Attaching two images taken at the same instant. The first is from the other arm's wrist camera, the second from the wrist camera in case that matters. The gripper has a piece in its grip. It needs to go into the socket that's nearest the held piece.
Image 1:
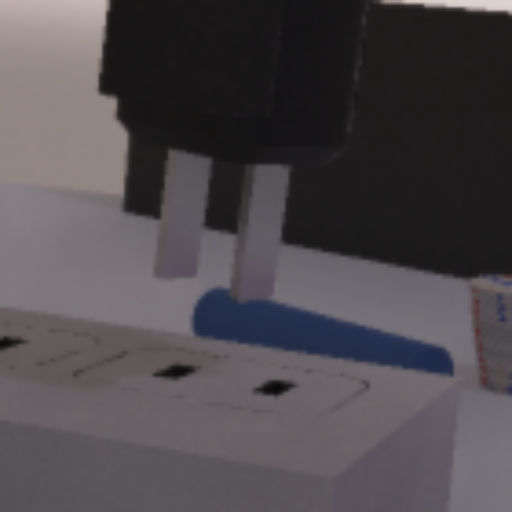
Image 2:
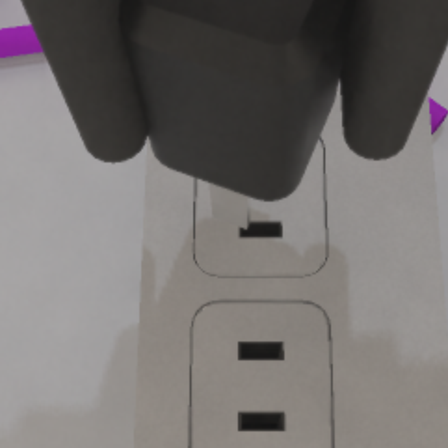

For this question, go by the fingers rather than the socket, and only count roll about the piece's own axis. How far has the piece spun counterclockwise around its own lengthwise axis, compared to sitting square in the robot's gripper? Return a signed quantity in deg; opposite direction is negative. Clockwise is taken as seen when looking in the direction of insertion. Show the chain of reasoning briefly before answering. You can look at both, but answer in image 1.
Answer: Across its bottom, its midline runs from (170, 276) to (255, 301)
Square in the fingers, that would run from (158, 278) to (267, 298)
So it's rolled about 22° clockwise
Answer: -22
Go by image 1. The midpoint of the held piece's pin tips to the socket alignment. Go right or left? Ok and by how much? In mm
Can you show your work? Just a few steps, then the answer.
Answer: Bottom at (212, 288), socket at (225, 379)
Gap along the axis ≈ 10.2 mm
Pushed straight in, it lands at (205, 371)
Its miss has a component of 20.9 px left
Scale that way ≈ 8.26 px/mm
Offset = 20.9 / 8.26 = 2.5 mm
Answer: 2.5 mm right
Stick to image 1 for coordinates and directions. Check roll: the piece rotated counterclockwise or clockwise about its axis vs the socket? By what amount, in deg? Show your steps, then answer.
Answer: Across its bottom, its midline runs from (170, 276) to (255, 301)
Matched to the socket, that would run from (158, 278) to (266, 298)
So it's rolled about 22° clockwise
Answer: 22 degrees clockwise
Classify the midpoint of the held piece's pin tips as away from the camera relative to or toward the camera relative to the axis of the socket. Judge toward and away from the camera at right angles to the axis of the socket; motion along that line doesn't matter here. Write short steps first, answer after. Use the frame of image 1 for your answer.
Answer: Image 1: bottom at (212, 288), socket at (225, 379)
Image 2: bottom at (245, 189), socket at (260, 198)
Let g be the gap along the axis, d the offset away from image 1's camera, and s the offset to the right in image 1
s ≈ -2.5 mm
In image 1 it looks 10.9 mm out along the axis: 0.98 g + 0.22 d = 10.9
In image 2 it looks -2.7 mm across the axis (right is positive): -0.92 d - 0.39 s = -2.7
Solving: g = 10.2 mm, d = 4.0 mm
Answer: away
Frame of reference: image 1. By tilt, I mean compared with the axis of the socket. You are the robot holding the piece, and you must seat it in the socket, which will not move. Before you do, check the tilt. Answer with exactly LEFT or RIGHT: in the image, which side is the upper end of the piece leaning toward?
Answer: RIGHT
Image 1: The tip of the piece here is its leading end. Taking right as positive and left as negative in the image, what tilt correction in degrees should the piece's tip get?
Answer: 2°
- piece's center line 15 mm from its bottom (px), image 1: (227, 167)
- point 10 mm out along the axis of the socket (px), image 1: (232, 297)
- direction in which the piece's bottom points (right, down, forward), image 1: [-0.13, 0.98, 0.13]
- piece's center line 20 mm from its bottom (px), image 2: (244, 113)
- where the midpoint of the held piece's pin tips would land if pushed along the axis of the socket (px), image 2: (245, 216)
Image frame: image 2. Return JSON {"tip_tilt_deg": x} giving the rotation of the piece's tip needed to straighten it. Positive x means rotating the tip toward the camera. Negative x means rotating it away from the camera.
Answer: {"tip_tilt_deg": -2}
